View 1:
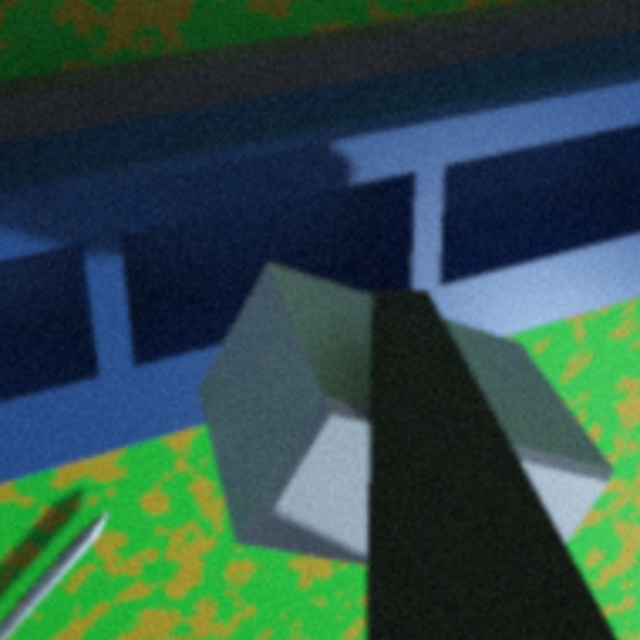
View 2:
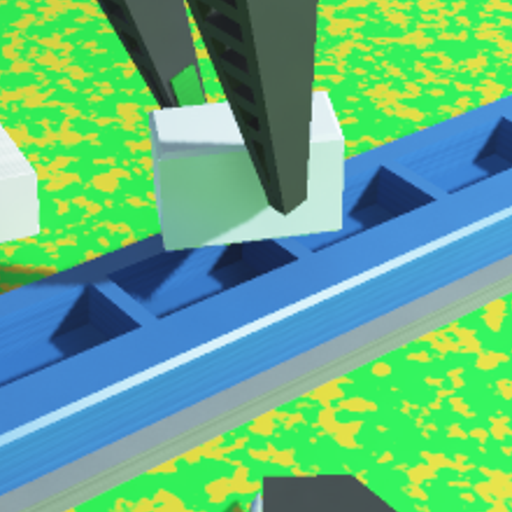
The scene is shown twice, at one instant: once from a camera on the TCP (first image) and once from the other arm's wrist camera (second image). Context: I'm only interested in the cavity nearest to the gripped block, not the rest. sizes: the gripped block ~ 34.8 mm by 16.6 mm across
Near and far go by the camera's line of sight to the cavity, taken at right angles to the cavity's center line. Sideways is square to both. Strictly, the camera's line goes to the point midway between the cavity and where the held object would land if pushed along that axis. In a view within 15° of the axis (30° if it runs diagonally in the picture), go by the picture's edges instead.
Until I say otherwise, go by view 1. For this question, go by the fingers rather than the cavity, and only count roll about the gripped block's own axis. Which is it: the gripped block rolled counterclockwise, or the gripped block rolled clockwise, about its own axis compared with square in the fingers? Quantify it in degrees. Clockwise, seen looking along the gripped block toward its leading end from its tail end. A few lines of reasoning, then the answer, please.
Across its leading end, its midline runs from (334,409) to (396,307)
Square in the fingers, that would run from (364,409) to (365,305)
So it's rolled about 30° clockwise
Answer: 30 degrees clockwise
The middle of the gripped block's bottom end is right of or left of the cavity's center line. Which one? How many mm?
2.6 mm right
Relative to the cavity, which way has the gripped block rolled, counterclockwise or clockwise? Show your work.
Across its leading end, its midline runs from (334,409) to (396,307)
Matched to the cavity, that would run from (364,409) to (365,305)
So it's rolled about 30° clockwise
Answer: Clockwise
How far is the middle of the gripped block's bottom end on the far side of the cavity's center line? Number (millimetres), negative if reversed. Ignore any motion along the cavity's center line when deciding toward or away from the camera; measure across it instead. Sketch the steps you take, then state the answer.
View 1: leading end at (364,359), cavity at (278,266)
View 2: leading end at (247,218), cavity at (203,267)
Let g be the gap along the axis, d the offset away from view 1's camera, and s the offset to the right in view 1
s ≈ 2.6 mm
In view 1 it looks 14.0 mm out along the axis: 0.62 g + 0.78 d - 0.01 s = 14.0
In view 2 it looks 9.9 mm out along the axis: 0.83 g - 0.24 d + 0.51 s = 9.9
Solving: g = 12.6 mm, d = 7.9 mm
Answer: 7.9
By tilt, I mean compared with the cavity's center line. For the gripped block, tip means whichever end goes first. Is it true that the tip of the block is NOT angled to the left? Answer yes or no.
yes
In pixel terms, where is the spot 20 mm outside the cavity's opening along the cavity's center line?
(343,370)
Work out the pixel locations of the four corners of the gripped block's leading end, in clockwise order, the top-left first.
(270,267), (506,341), (446,437), (207,378)
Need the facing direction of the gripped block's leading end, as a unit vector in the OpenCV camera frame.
[-0.29, -0.37, 0.88]
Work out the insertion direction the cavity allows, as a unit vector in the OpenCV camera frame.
[-0.39, -0.36, 0.85]
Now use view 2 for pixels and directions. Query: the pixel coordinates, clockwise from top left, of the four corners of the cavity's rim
(105,275), (244,219), (299,259), (158,319)
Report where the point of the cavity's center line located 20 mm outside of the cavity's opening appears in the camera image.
(207,182)
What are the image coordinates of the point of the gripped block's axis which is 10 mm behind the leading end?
(245,176)
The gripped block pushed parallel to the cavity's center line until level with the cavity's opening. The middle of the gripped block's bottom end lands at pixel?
(243,271)
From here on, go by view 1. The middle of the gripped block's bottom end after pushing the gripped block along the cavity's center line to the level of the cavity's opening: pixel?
(323,296)
